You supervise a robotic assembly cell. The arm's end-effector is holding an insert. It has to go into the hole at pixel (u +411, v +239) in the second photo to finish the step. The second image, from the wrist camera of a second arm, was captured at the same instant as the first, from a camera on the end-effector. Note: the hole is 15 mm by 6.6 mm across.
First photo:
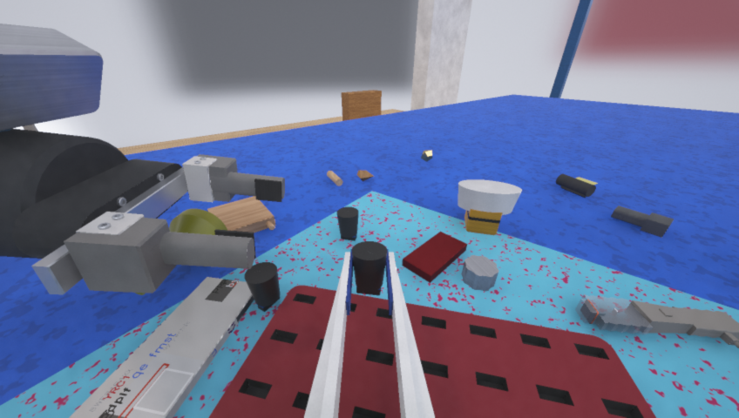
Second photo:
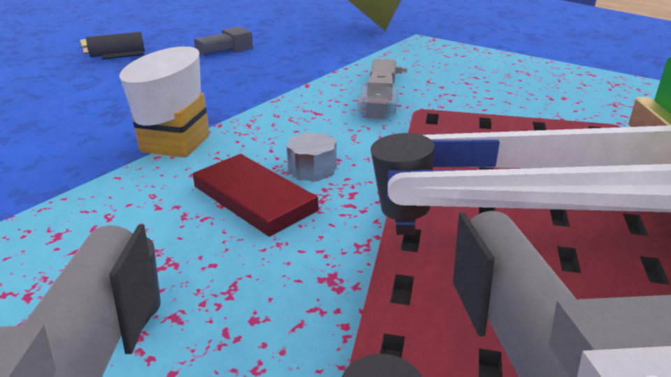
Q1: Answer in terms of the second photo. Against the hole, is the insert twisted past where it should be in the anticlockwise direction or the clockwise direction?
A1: anticlockwise
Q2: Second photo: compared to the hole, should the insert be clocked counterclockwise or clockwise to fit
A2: clockwise
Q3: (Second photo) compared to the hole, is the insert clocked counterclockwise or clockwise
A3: counterclockwise
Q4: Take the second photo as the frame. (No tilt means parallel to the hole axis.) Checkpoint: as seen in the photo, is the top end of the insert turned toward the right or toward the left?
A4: left
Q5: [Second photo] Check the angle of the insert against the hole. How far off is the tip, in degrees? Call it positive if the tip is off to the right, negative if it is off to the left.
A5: +6°
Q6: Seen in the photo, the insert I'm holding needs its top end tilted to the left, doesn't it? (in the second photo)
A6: No
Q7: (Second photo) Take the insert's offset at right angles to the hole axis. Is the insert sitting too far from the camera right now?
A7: No
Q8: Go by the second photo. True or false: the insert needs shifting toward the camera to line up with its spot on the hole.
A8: False
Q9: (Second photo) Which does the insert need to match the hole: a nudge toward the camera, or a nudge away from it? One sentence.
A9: It needs a nudge away from the camera.
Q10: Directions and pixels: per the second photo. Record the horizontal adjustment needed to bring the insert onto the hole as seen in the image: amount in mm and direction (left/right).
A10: 2.1 mm right
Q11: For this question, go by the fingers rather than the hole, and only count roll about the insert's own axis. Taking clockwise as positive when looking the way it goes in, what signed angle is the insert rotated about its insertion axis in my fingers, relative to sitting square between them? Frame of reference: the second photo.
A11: 9°
